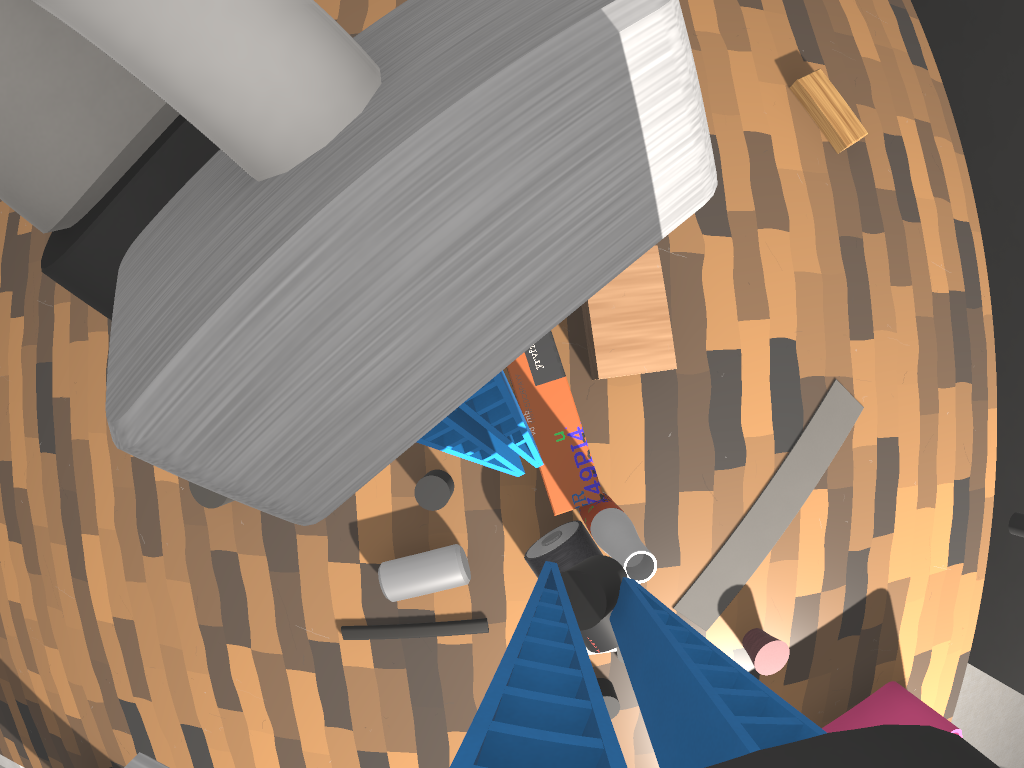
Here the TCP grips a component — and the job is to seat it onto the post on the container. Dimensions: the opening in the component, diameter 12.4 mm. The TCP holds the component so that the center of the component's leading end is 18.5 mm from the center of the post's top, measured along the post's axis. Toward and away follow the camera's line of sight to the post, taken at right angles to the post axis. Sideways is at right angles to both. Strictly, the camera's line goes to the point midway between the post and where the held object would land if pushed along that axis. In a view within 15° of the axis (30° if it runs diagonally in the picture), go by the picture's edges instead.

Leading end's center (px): (601, 582)
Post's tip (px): (640, 567)
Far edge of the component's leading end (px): (612, 607)
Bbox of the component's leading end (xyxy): [575, 554, 628, 608]
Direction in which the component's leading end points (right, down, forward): [0.47, 0.09, 0.88]
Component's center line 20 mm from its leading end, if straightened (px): (613, 607)
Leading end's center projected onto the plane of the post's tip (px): (592, 563)
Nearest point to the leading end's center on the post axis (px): (654, 585)

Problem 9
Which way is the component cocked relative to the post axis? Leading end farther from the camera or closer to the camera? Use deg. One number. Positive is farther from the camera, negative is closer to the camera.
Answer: 20

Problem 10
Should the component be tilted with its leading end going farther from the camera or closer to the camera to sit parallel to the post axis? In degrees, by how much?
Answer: Closer, 20°

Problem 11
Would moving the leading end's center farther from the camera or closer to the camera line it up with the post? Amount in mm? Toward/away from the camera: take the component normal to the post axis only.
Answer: Farther, 10.4 mm

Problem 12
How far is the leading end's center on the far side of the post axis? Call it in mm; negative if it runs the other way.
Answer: -10.4

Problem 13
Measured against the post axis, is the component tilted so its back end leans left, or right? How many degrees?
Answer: Left, 22°

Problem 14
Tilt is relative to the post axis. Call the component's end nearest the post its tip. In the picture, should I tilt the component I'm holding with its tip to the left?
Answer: Yes
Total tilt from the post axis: 29°
